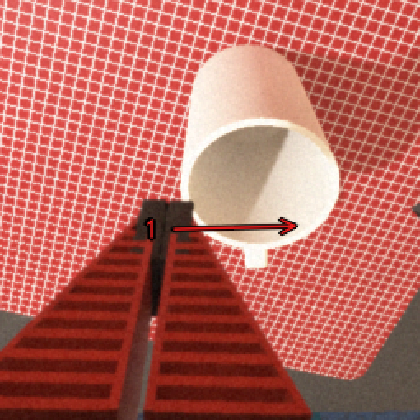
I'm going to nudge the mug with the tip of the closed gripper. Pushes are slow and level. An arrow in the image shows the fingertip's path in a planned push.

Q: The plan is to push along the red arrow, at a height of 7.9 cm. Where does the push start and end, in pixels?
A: From (173, 229) to (294, 226)

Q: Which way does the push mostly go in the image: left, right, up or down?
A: right

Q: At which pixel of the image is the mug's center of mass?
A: (251, 137)

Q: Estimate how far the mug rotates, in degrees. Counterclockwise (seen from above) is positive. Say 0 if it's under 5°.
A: 32
